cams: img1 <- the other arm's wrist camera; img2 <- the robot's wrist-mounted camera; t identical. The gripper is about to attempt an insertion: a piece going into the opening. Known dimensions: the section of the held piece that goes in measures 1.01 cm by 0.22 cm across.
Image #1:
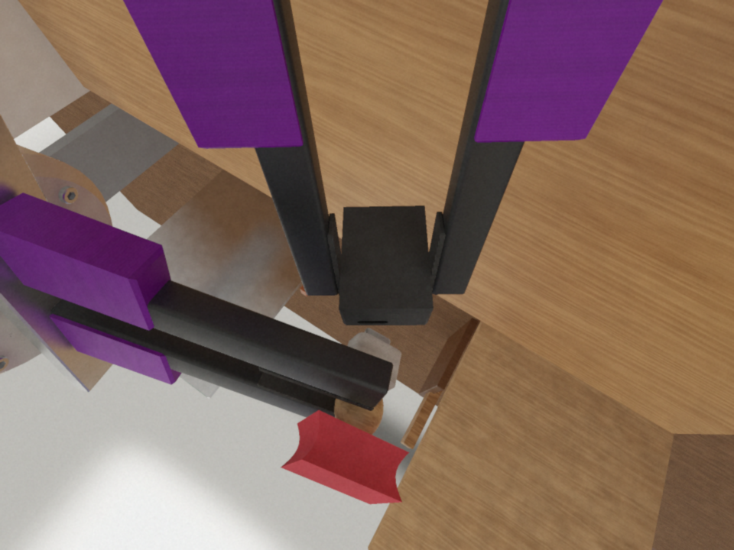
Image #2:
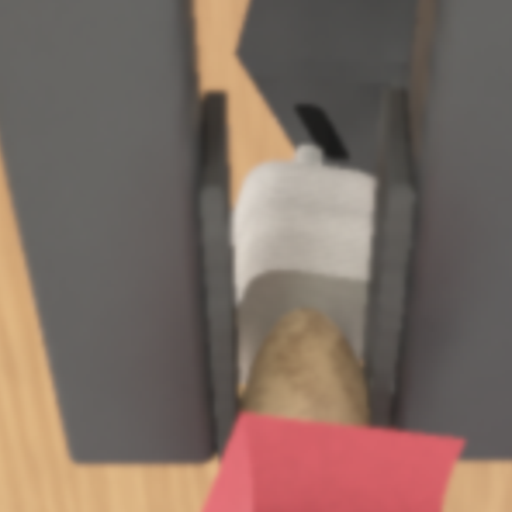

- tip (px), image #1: [378, 334]
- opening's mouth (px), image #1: [372, 322]
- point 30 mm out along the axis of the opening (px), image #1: [372, 415]
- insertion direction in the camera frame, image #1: [0.01, -0.90, 0.43]
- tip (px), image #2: [296, 180]
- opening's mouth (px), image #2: [322, 133]
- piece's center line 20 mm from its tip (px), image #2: [300, 363]
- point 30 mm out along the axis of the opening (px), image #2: [242, 452]
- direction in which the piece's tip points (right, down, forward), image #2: [0.00, -0.83, 0.56]
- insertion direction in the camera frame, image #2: [0.24, -0.94, 0.26]
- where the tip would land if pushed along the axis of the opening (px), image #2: [306, 142]
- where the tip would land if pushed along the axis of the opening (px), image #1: [378, 323]

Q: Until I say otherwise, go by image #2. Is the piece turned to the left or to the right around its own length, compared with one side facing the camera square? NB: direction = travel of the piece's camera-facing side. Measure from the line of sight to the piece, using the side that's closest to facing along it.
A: right

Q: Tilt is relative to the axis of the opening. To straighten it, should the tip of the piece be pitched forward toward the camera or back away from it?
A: The tip should be pitched forward toward the camera.

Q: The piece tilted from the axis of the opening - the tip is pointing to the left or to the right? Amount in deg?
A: 12° left

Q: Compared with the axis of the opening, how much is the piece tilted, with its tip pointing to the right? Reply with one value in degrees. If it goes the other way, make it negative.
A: -12

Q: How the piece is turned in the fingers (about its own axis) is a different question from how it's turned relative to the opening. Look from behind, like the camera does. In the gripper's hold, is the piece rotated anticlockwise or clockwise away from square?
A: It's rotated clockwise by 14 degrees.

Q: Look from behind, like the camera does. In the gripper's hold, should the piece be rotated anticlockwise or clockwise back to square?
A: It should be rotated anticlockwise by 14 degrees.

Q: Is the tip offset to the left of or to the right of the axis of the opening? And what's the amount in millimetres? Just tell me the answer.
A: 1 mm left

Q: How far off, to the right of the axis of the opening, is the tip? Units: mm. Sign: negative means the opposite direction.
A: -1

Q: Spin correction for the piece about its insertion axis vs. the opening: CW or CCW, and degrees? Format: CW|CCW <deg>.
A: CCW 30

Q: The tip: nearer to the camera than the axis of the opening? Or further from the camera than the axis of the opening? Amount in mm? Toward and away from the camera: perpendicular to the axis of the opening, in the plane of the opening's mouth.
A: 3 mm further

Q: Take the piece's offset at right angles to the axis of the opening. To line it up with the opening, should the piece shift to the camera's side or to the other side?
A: the camera's side

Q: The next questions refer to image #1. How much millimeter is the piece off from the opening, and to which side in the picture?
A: 2 mm to the right
